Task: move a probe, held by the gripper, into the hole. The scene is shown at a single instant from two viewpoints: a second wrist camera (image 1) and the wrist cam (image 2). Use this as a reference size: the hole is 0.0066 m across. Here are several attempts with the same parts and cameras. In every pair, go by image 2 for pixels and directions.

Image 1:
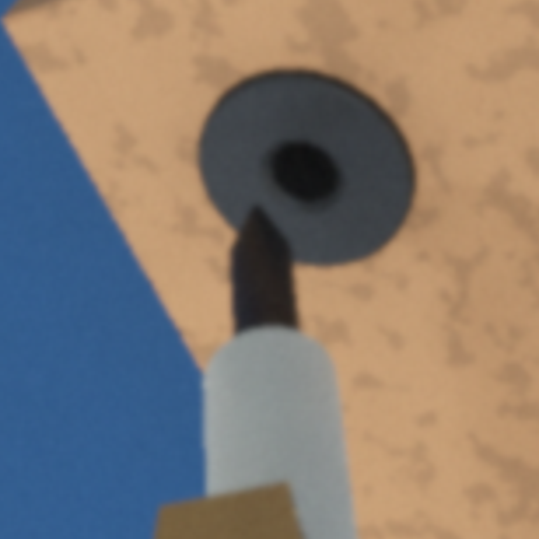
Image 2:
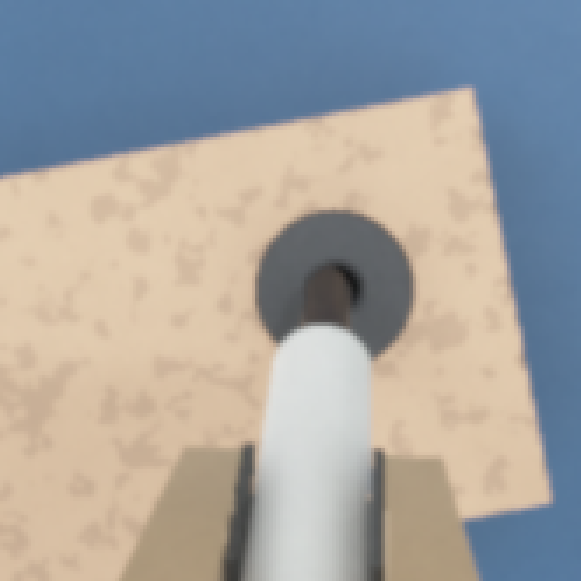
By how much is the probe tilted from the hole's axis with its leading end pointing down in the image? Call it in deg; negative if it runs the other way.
-21

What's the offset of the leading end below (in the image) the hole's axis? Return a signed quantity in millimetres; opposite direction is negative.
-3.3

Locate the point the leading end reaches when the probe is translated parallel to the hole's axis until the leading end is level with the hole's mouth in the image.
[331, 264]

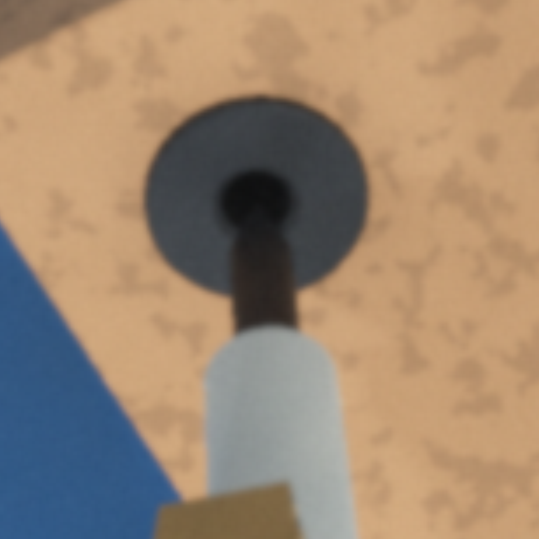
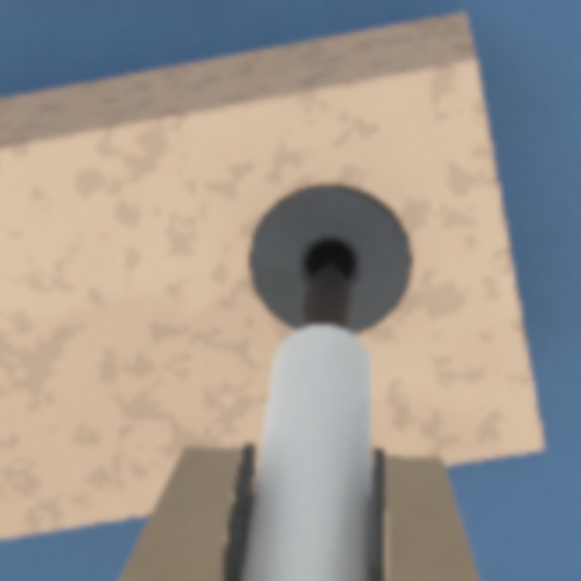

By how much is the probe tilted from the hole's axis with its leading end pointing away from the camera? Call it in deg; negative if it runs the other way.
0

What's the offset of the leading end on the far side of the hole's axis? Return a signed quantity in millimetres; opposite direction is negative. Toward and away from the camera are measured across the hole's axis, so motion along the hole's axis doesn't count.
0.0

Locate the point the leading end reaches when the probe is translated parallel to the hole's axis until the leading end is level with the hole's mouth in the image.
[330, 265]

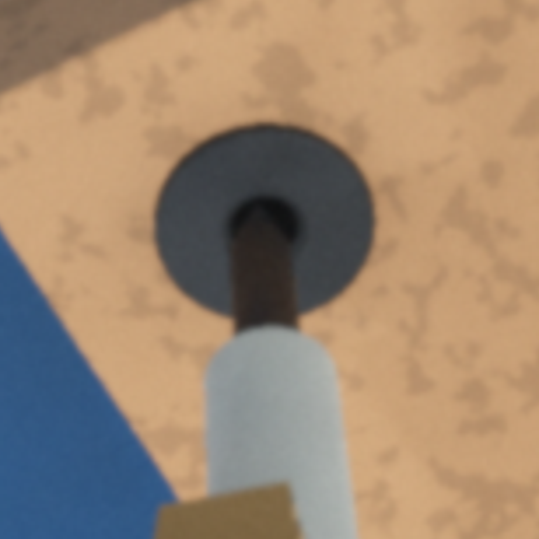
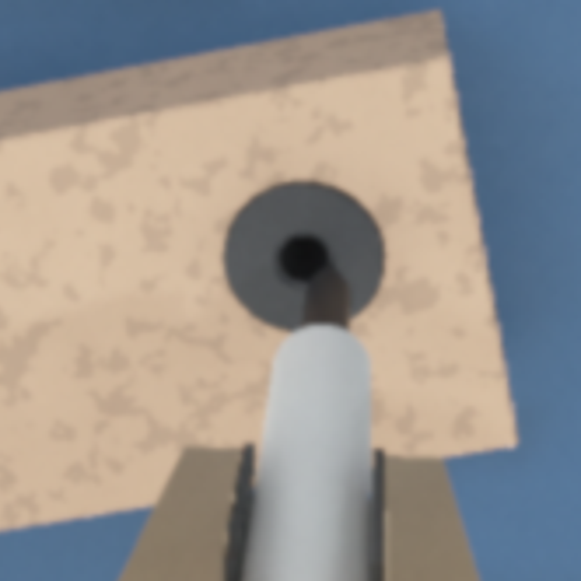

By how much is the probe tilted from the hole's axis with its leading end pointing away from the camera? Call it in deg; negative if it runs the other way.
0

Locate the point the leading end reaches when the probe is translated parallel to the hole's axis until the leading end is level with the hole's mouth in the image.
[330, 262]

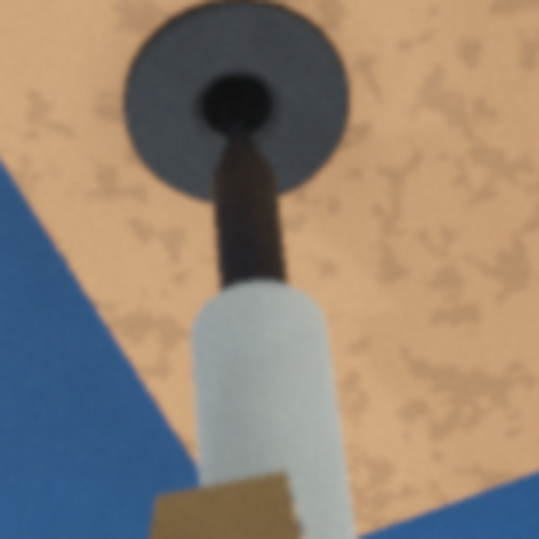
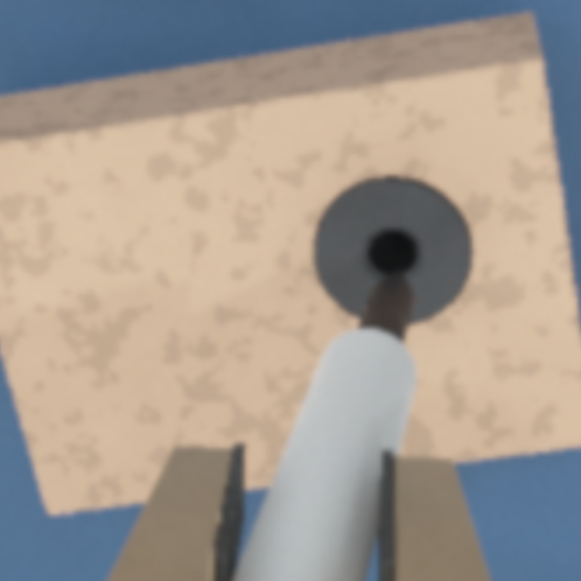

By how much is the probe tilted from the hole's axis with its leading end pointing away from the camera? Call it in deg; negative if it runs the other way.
0

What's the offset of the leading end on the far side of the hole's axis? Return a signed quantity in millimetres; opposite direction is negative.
0.2

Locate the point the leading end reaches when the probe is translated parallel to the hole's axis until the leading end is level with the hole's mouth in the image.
[402, 257]
